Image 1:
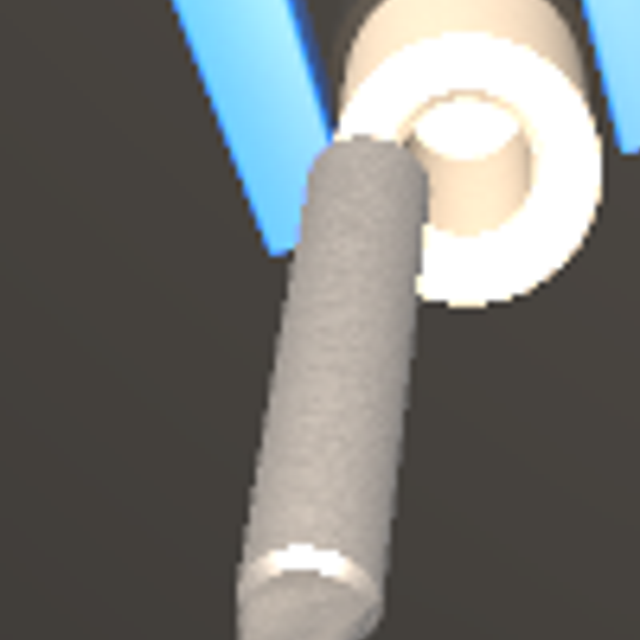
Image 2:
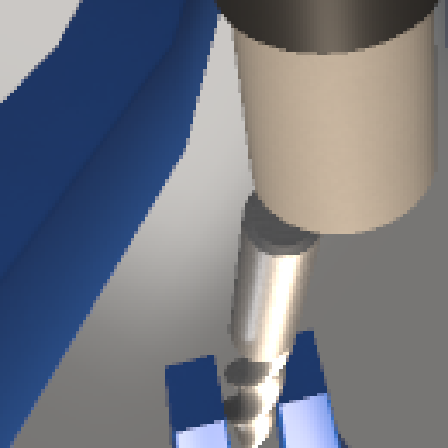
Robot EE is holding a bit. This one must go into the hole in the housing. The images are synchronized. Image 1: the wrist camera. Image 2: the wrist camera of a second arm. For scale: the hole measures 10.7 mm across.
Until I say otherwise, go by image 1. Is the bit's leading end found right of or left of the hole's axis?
left
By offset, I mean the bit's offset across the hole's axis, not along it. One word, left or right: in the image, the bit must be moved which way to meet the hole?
right
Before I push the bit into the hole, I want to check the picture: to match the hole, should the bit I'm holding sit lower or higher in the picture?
lower
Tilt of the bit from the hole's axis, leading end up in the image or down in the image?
up
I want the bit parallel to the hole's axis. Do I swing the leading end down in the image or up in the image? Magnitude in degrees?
21 degrees down
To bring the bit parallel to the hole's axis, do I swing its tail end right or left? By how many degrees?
4 degrees right
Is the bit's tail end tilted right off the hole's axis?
no
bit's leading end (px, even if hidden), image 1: (369, 181)
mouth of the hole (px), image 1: (466, 172)
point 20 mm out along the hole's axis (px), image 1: (468, 243)
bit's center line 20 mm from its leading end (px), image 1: (345, 349)
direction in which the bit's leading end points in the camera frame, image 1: [0.06, -0.77, 0.63]
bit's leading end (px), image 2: (284, 213)
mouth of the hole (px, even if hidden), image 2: (344, 159)
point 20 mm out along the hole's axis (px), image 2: (352, 271)
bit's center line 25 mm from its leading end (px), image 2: (272, 282)
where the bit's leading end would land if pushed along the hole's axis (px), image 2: (280, 179)
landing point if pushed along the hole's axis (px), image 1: (371, 161)
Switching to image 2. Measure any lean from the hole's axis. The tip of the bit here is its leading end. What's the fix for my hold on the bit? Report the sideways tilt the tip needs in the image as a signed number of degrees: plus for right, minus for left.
-7°
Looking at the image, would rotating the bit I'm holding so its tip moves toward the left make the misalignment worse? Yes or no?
No
